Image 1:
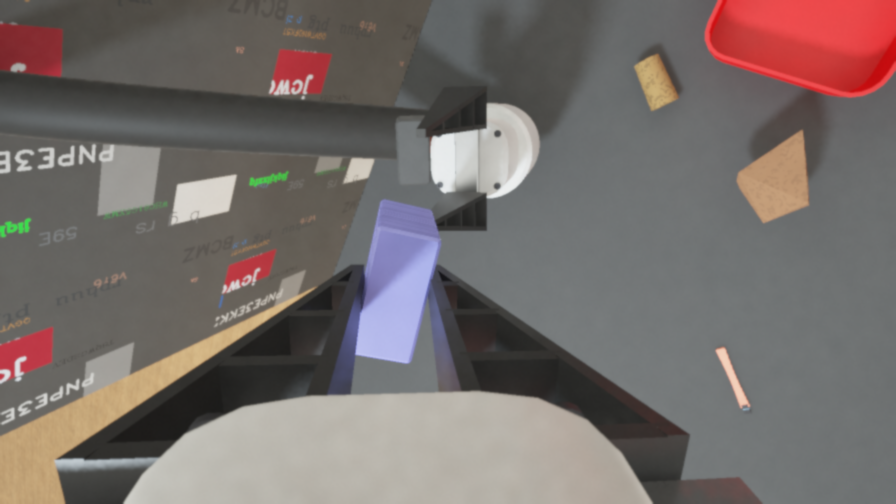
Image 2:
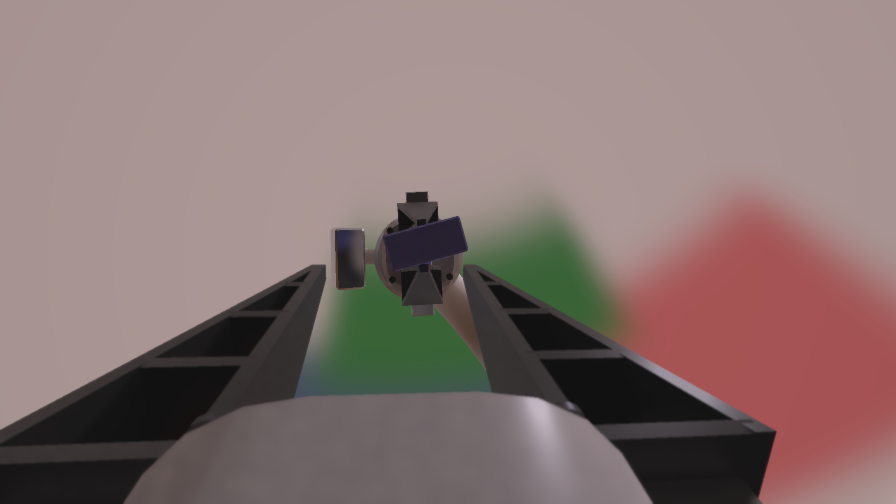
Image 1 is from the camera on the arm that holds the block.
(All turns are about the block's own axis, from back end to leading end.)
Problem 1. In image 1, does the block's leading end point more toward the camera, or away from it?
away
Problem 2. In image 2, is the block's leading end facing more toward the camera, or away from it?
toward
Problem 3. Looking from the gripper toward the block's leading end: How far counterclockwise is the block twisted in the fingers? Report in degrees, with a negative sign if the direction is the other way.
-12
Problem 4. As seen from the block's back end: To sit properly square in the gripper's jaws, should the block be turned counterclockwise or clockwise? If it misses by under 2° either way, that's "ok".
counterclockwise
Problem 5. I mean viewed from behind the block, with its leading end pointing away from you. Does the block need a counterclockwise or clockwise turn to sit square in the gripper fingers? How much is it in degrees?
counterclockwise, 12°
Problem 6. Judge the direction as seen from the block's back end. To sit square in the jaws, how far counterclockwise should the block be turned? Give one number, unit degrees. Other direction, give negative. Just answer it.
12
